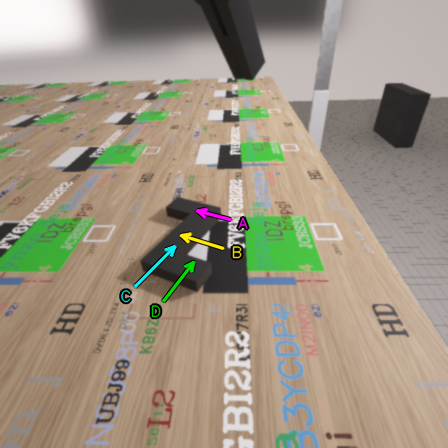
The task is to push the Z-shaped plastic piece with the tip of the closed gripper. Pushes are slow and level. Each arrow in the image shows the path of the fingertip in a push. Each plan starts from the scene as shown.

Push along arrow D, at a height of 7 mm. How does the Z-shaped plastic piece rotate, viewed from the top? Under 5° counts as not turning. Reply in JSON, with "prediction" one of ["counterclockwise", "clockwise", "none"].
{"prediction": "counterclockwise"}

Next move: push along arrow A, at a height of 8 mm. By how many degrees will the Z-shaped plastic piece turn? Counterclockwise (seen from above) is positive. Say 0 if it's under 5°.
27

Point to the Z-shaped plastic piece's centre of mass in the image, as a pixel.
[185, 236]
